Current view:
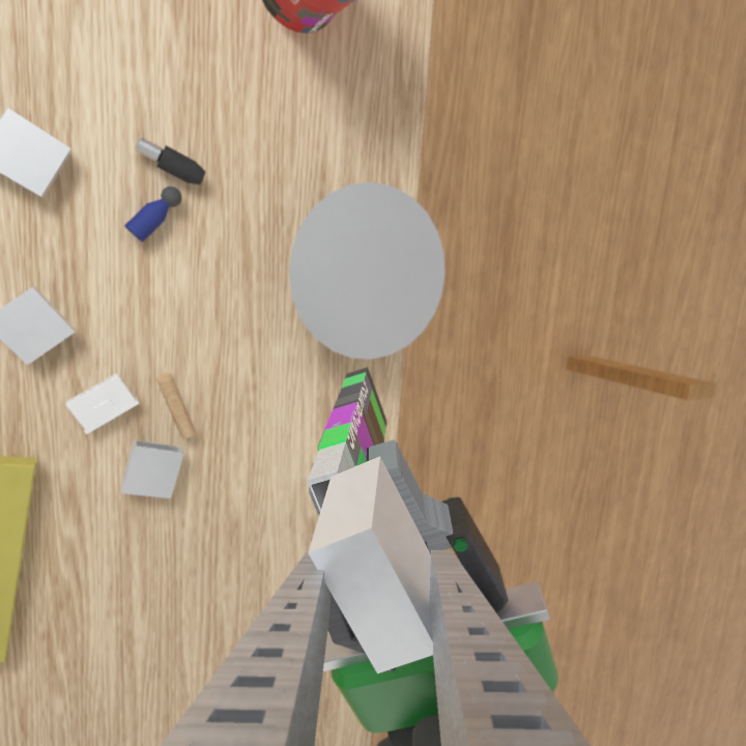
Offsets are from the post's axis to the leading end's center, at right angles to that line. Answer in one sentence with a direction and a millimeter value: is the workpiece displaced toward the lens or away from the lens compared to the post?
It is displaced 8 mm toward the lens.
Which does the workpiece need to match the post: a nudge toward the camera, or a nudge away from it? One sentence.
It needs a nudge away from the camera.
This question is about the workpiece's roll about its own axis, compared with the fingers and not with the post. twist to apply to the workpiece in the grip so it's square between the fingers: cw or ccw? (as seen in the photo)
cw
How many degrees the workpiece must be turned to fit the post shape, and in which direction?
7° clockwise
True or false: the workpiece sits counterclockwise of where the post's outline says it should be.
True.
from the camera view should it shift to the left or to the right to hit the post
to the left
